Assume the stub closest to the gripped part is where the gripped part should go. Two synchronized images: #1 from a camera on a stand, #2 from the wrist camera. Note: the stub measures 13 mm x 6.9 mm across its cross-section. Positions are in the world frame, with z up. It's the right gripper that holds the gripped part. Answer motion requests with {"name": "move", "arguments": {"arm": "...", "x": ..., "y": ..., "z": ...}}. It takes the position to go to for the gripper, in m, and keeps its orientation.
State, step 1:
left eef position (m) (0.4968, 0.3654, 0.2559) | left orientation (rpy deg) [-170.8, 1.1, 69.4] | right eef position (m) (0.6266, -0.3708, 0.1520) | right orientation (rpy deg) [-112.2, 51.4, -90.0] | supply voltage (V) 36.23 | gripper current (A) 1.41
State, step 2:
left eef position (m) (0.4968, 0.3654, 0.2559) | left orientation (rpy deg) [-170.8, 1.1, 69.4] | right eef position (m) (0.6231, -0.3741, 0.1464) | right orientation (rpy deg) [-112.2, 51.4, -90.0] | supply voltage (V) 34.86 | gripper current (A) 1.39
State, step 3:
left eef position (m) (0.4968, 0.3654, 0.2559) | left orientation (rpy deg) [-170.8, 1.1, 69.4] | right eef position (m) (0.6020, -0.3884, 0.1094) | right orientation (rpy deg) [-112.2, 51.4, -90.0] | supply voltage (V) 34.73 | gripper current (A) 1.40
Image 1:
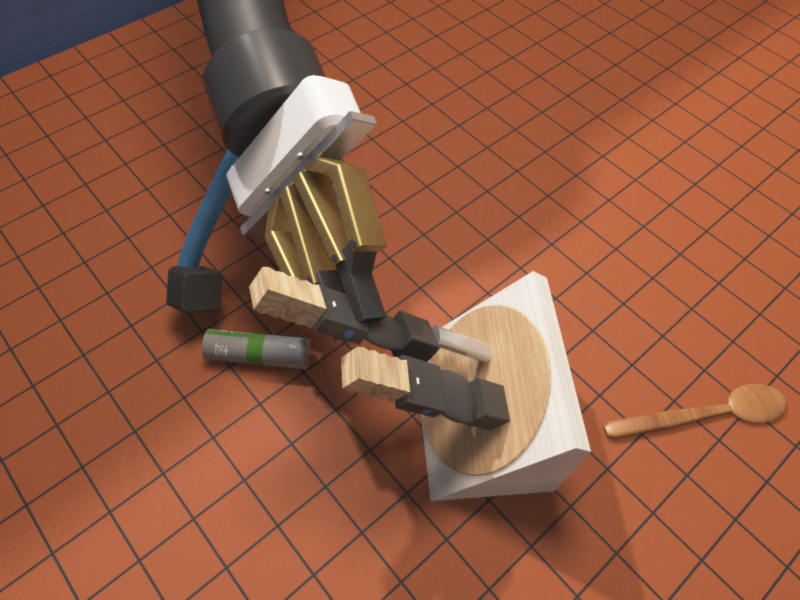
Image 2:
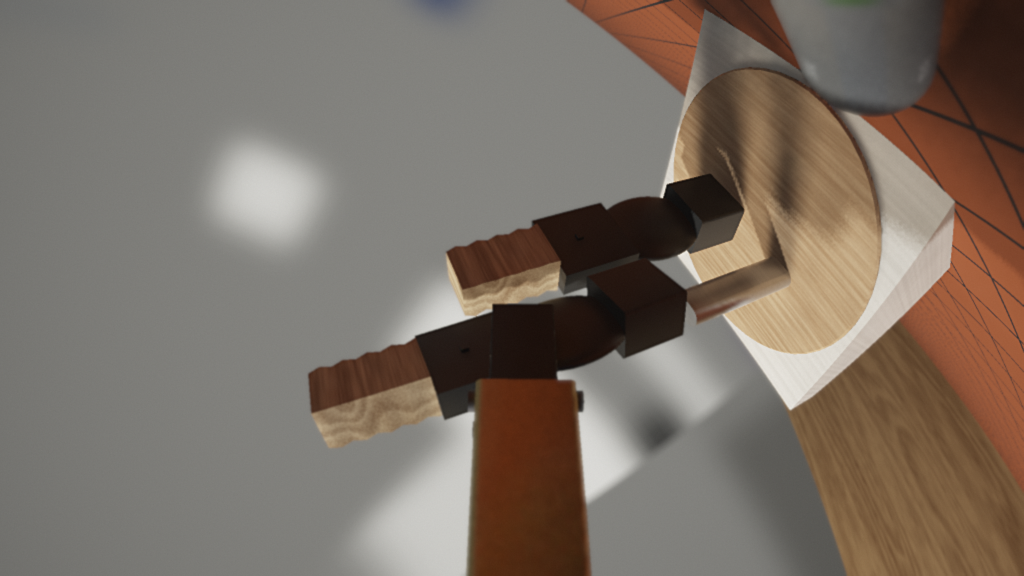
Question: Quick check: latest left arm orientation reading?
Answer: [-170.8, 1.1, 69.4]

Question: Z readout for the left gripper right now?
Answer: 0.2559 m
